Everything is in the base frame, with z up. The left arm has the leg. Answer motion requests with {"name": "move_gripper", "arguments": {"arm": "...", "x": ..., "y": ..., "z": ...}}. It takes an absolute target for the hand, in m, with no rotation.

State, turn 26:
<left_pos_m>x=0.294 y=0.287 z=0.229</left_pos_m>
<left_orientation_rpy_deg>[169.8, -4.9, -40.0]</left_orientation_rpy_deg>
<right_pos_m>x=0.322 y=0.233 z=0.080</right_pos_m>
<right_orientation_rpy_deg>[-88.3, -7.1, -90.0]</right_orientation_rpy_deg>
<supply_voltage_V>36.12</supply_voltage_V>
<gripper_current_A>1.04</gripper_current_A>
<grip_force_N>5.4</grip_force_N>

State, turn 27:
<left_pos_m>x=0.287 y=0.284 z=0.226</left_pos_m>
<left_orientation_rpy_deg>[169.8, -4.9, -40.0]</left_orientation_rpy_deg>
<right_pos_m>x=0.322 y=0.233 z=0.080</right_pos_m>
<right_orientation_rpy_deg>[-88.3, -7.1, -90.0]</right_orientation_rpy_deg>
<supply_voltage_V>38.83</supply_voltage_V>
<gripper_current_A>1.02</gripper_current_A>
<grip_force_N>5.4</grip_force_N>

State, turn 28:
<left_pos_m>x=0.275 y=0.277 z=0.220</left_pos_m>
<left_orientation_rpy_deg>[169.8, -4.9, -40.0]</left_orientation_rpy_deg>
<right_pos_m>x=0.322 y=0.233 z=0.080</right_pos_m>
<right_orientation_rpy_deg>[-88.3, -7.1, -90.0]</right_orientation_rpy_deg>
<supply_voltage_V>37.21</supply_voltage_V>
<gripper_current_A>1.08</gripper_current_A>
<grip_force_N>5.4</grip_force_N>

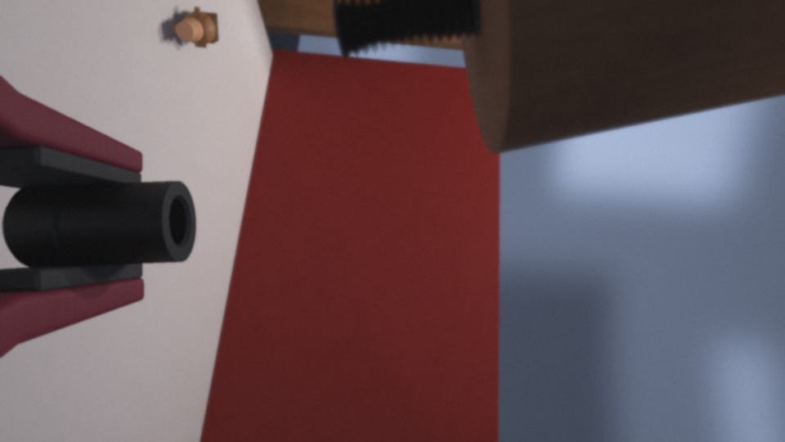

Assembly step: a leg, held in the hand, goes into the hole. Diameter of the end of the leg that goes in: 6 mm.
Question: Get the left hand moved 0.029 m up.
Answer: {"name": "move_gripper", "arguments": {"arm": "left", "x": 0.275, "y": 0.277, "z": 0.249}}
